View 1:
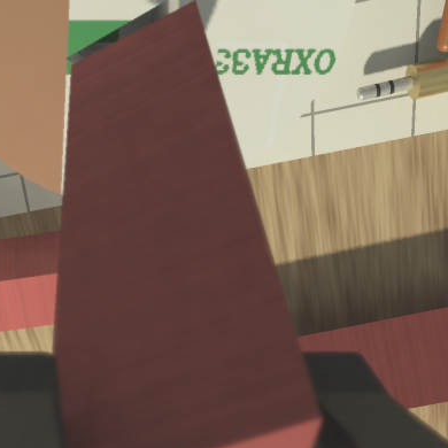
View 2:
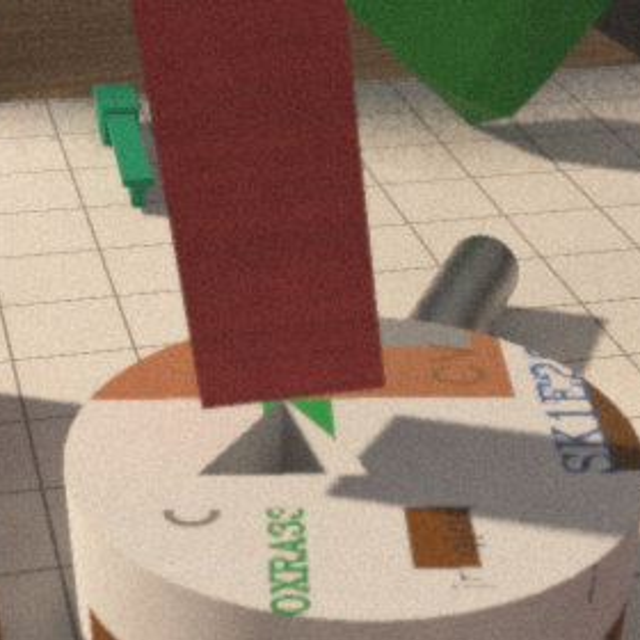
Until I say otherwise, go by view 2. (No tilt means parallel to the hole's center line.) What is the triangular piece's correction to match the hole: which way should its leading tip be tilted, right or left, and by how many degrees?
Left, 7.5 degrees

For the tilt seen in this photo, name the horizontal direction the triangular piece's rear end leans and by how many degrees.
Left, 7.5°

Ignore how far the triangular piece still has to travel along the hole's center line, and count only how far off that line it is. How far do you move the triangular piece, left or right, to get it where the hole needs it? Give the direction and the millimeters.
1.1 mm left

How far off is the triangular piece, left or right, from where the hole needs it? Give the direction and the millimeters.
1.1 mm right

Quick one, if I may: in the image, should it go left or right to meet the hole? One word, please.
left

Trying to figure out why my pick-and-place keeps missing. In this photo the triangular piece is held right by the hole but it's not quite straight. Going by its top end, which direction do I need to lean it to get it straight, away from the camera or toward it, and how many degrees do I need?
Toward the camera, 5.2°

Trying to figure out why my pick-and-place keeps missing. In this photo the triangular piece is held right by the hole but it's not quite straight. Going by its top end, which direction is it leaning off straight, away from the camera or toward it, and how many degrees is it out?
Away from the camera, 5.2°

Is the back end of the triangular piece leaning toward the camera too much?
No
